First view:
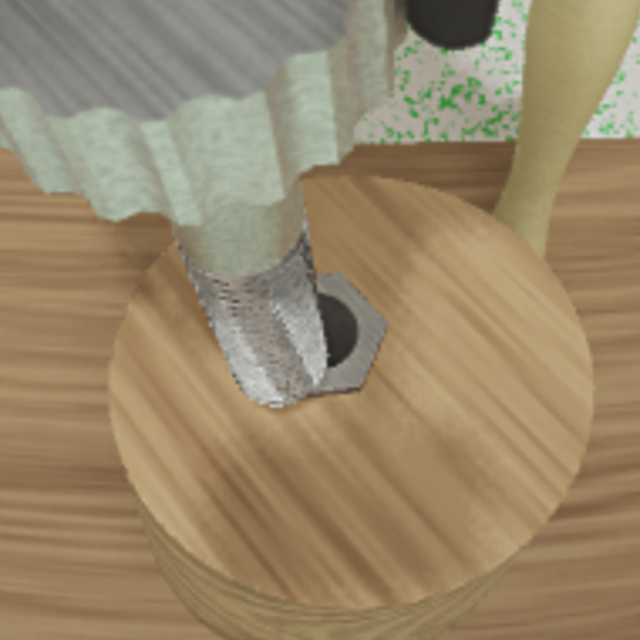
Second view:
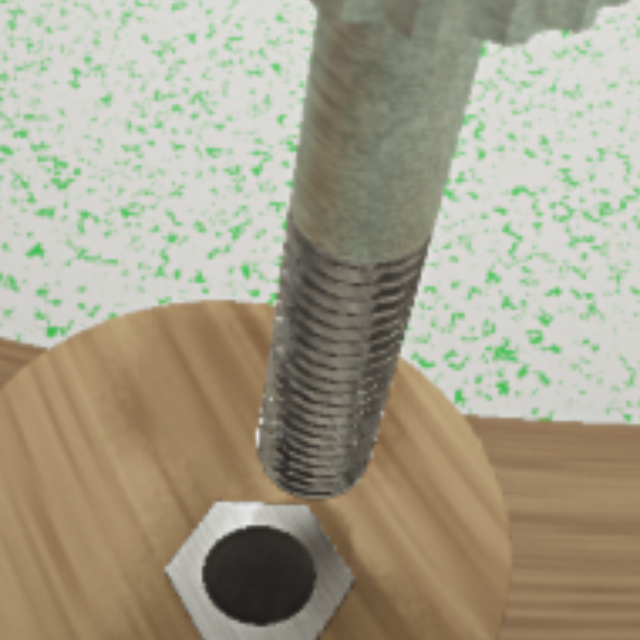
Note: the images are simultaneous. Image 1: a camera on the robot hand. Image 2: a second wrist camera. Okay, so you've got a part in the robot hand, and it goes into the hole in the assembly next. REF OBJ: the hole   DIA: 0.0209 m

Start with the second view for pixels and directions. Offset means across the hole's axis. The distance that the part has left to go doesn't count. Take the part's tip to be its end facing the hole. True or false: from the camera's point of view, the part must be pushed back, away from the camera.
False
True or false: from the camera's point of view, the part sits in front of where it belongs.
False
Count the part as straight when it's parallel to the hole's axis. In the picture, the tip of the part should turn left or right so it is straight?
right
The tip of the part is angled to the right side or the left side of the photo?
It is angled to the left side.
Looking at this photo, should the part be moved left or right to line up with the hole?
It should be moved left.
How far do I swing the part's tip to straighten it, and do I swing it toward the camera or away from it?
6°, away from the camera
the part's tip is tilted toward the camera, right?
yes
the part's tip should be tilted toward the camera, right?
no
